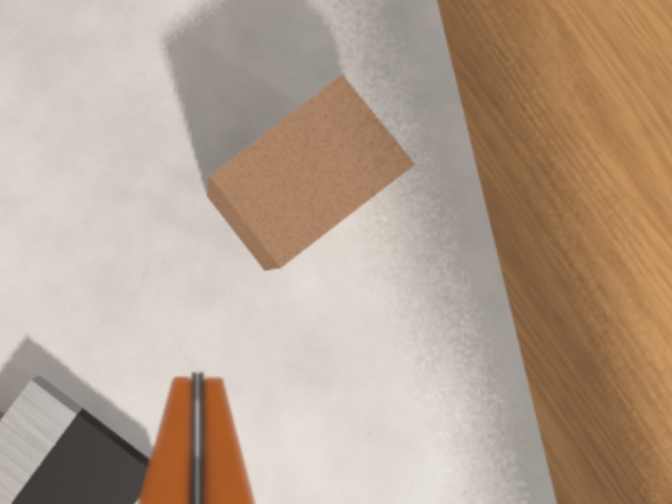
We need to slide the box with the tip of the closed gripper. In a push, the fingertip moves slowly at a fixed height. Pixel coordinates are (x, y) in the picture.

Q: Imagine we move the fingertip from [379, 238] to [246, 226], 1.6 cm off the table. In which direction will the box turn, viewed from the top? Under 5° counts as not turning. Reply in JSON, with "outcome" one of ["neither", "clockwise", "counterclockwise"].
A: {"outcome": "clockwise"}

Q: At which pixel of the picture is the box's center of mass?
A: [299, 182]

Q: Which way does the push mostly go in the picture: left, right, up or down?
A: left
